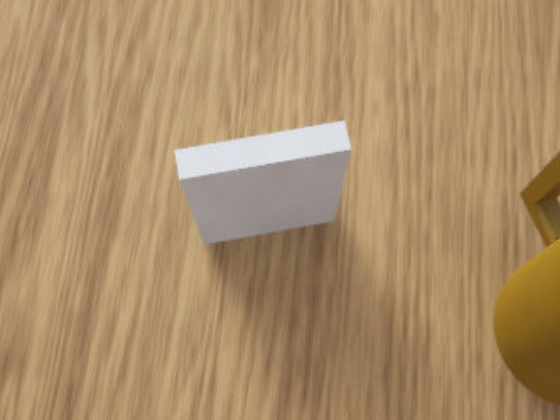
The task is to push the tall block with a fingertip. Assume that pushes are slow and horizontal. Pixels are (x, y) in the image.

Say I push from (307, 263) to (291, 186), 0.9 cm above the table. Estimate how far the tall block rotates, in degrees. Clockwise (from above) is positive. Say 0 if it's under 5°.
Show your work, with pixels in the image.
In the image, it goes mostly up.
The center of mass is at (265, 190). Projected to the push's height, it's at (266, 214).
The push's line passes right of the center of mass.
Pushing up, right of the center of mass, turns it counterclockwise.
Answer: -27
